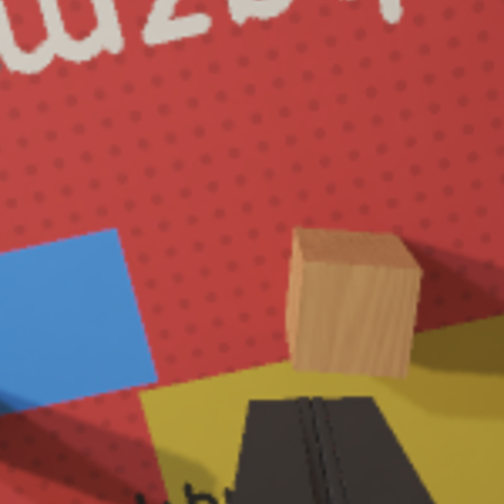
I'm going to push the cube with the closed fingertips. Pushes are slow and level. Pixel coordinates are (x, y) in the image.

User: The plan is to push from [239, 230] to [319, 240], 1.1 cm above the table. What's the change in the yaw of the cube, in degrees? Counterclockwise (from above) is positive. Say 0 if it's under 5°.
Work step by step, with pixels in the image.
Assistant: In the image, it goes mostly right.
The center of mass is at [347, 298]. Projected to the push's height, it's at [345, 293].
The push's line passes above the center of mass.
Pushing right, above the center of mass, turns it clockwise.
Answer: -33
